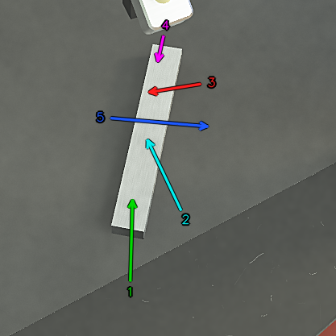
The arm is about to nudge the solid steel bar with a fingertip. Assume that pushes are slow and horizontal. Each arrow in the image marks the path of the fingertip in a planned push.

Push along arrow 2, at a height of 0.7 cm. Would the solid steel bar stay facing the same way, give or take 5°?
No
